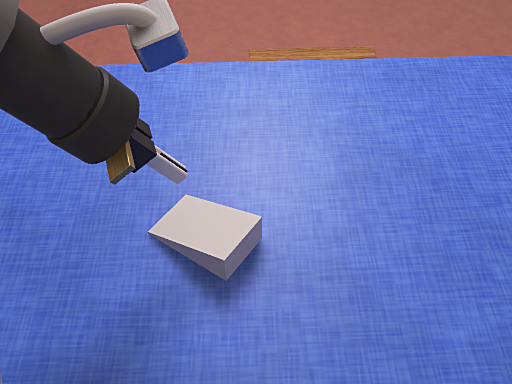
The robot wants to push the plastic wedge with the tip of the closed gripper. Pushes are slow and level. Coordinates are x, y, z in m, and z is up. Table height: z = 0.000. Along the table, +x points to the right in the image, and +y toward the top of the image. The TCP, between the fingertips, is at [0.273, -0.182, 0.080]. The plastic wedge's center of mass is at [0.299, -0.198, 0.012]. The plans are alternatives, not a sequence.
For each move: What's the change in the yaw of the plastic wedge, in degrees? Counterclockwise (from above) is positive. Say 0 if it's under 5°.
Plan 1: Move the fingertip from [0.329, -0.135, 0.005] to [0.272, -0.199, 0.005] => 54
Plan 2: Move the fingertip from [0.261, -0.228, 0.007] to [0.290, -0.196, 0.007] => -21
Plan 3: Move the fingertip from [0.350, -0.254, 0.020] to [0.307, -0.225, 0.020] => -22
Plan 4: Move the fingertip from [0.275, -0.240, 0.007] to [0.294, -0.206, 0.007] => 0
